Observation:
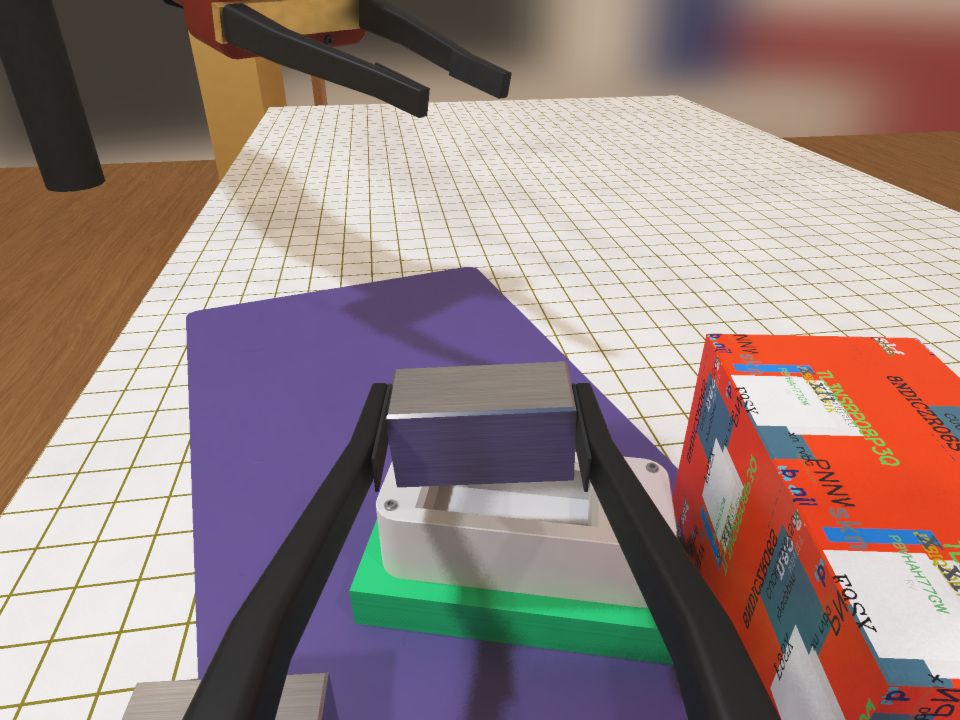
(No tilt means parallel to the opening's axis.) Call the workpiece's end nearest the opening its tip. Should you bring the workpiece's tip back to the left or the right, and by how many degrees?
The left, 3°

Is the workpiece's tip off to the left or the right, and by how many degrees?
The right, 3°

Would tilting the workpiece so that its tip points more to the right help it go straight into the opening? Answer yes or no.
no

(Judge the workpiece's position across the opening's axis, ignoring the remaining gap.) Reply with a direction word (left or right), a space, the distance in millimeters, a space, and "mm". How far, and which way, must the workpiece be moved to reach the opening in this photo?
right 8.2 mm

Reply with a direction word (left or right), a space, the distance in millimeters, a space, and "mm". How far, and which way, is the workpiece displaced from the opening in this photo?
left 8.2 mm

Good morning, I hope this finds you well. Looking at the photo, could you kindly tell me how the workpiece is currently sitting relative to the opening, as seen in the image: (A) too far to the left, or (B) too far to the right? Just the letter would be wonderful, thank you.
A

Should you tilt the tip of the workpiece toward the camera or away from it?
toward

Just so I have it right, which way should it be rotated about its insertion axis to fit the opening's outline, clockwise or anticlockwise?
Clockwise

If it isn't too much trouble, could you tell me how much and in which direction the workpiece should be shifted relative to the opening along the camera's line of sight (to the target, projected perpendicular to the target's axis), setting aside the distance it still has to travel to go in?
10.0 mm away from the camera

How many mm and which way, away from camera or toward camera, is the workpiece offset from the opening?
10.0 mm toward the camera.
